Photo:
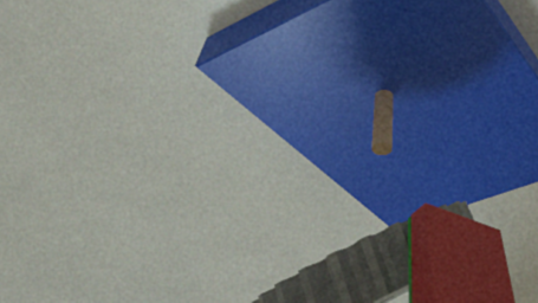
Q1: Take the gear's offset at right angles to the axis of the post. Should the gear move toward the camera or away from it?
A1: toward
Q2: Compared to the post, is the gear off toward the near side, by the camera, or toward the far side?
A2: Toward the far side, 1 mm.
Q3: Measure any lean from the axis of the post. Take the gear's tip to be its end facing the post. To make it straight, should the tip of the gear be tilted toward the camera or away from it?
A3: The tip should be tilted 20° away from the camera.
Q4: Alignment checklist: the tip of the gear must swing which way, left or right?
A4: right
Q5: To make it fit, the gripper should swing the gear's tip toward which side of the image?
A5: Right
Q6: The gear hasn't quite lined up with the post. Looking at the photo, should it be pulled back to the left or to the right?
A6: It should be pulled back to the right.
